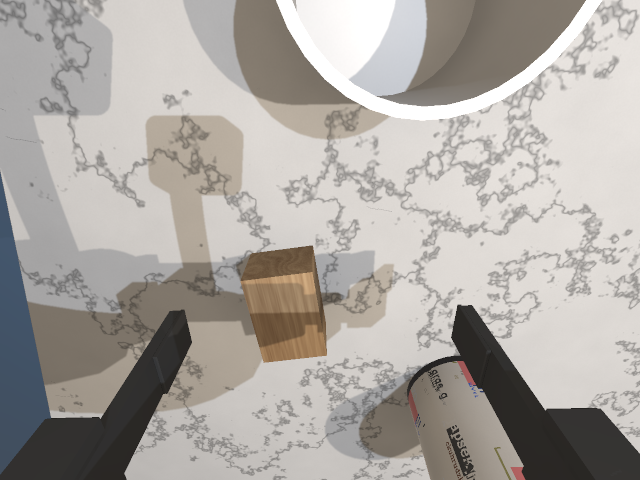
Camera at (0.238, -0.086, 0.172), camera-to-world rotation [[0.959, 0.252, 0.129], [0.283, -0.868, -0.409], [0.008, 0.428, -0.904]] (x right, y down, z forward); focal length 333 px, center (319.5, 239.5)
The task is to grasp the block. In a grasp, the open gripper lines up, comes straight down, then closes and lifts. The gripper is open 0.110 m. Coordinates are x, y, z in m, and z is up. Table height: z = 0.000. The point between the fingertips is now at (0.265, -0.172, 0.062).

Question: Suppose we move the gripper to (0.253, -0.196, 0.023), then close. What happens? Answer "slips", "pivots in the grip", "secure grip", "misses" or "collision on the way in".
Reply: secure grip

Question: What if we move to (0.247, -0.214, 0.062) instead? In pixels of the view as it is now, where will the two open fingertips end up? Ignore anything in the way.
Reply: (137, 386) and (376, 382)

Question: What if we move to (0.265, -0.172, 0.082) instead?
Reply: (170, 361) and (473, 355)
